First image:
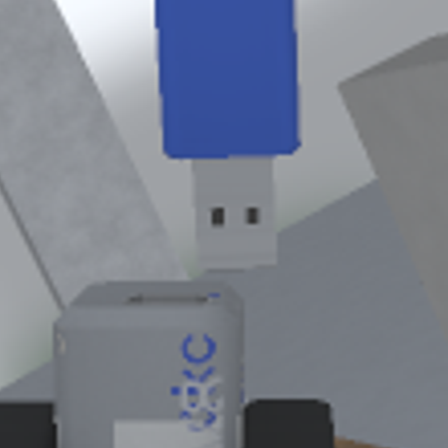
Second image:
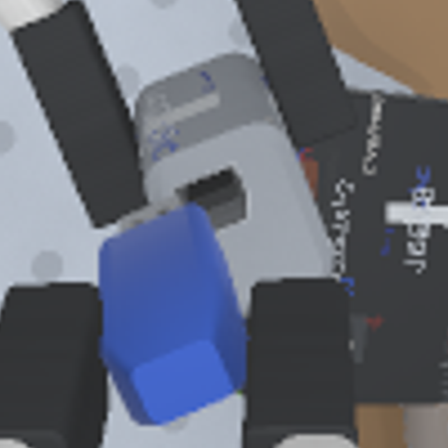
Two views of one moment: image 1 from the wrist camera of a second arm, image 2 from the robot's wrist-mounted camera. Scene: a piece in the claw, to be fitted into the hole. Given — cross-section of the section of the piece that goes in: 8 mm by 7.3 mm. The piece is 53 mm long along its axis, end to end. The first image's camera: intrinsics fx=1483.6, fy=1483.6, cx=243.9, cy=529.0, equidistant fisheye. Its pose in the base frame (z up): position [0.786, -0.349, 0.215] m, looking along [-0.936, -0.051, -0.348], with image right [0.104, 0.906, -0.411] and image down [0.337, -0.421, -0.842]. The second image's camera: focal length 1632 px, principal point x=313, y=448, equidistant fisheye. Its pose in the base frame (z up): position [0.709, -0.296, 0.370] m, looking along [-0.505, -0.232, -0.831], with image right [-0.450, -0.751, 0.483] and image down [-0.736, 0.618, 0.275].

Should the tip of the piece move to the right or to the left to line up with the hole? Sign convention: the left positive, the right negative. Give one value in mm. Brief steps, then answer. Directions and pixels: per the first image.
Leading end at x=238, y=260, hole at x=167, y=299
Gap along the axis ≈ 4.2 mm
Pushed straight in, it lands at x=238, y=300
Its miss has a component of 71.0 px to the right
Scale that way ≈ 9.6 px/mm
Offset = 71.0 / 9.6 = 7.4 mm
Final answer: 7.4

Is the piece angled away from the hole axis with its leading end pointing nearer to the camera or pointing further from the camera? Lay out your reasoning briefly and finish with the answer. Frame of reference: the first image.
If it were straight, the piece would be seen about 84° from end-on
It's seen about 74° from end-on
Its back end leans 84 - 74 = 10° nearer to the camera, so its leading end points further from the camera
Final answer: further

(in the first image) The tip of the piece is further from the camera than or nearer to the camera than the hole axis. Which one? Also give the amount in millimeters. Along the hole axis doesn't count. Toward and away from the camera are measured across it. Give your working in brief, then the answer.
The first image: leading end at x=238, y=260, hole at x=167, y=299
The second image: leading end at x=159, y=231, hole at x=214, y=202
Let g be the gap along the axis, d the offset away from the first image's camera, and s the offset to the right in the first image
s ≈ 7.4 mm
In the first image it looks 3.9 mm out along the axis: 0.99 g + 0.13 d = 3.9
In the second image it looks 1.9 mm out along the axis: 0.43 g + 0.88 d + 0.18 s = 1.9
Solving: g = 4.1 mm, d = -1.4 mm
Final answer: nearer, 1.4 mm

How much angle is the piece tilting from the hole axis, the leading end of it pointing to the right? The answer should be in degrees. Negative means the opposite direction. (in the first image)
3
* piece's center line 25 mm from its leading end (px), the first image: x=226, y=20
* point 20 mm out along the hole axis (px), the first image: x=165, y=108
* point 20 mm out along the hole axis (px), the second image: x=231, y=274
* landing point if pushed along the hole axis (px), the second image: x=157, y=217
